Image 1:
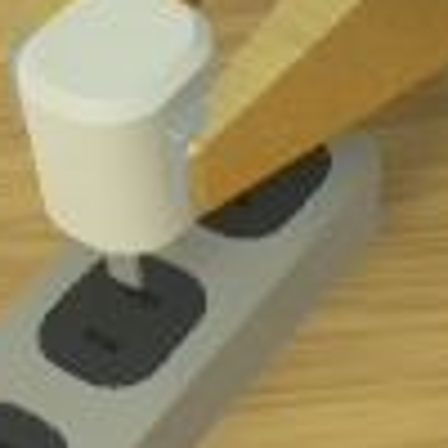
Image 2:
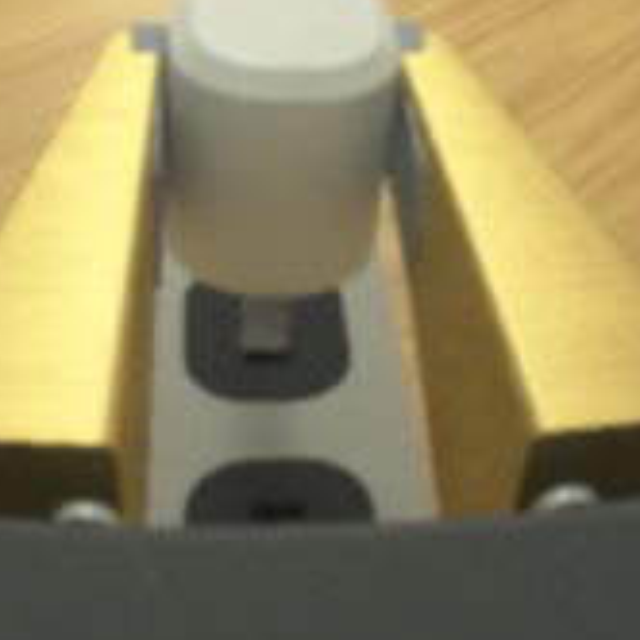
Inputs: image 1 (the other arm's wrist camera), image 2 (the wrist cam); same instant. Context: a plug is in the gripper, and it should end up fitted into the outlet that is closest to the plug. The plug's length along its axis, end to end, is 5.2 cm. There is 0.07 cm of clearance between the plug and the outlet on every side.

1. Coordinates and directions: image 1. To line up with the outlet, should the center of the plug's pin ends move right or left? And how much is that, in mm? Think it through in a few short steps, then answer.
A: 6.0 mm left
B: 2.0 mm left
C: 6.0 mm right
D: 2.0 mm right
Lower end at [147, 258], outlet at [122, 317]
Gap along the axis ≈ 10.0 mm
Pushed straight in, it lands at [151, 293]
Its miss has a component of 32.1 px right
Scale that way ≈ 5.32 px/mm
Offset = 32.1 / 5.32 = 6.0 mm
Answer: A
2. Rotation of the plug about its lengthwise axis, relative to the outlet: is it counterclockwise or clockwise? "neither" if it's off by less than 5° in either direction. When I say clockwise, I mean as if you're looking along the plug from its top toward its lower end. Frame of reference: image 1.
neither
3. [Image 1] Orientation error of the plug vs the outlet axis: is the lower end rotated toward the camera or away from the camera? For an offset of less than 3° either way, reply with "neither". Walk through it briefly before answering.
If it were straight, the plug would be seen about 41° from end-on
It's seen about 42° from end-on
Its top leans 42 - 41 = 1° away from the camera, so its lower end points toward the camera
Answer: neither
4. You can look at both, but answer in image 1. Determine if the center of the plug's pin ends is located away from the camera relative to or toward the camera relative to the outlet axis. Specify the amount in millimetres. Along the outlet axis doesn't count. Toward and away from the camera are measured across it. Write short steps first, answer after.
Image 1: lower end at [147, 258], outlet at [122, 317]
Image 2: lower end at [261, 317], outlet at [265, 327]
Let g be the gap along the axis, d the offset away from image 1's camera, and s the offset to the right in image 1
s ≈ 6.0 mm
In image 1 it looks 10.1 mm out along the axis: 0.64 g + 0.77 d - 0.01 s = 10.1
In image 2 it looks 1.5 mm out along the axis: 0.7 g - 0.49 d - 0.52 s = 1.5
Solving: g = 10.0 mm, d = 4.9 mm
Answer: Away, 4.9 mm
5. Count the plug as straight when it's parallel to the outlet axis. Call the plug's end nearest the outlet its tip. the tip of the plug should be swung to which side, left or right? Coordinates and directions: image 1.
left
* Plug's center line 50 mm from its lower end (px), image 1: [113, 51]
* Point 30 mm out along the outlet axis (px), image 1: [107, 208]
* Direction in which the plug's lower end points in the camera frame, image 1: [0.08, 0.56, 0.82]
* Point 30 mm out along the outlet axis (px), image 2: [270, 180]
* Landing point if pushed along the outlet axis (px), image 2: [260, 363]
